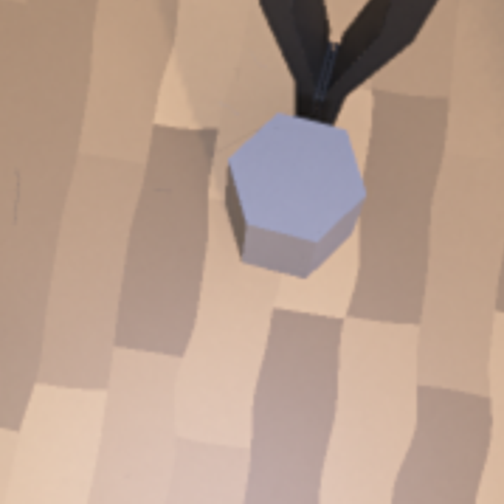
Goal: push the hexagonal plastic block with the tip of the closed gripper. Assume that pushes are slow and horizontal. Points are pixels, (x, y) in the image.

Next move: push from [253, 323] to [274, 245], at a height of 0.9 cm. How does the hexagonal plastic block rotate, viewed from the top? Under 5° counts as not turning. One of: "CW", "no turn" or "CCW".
no turn
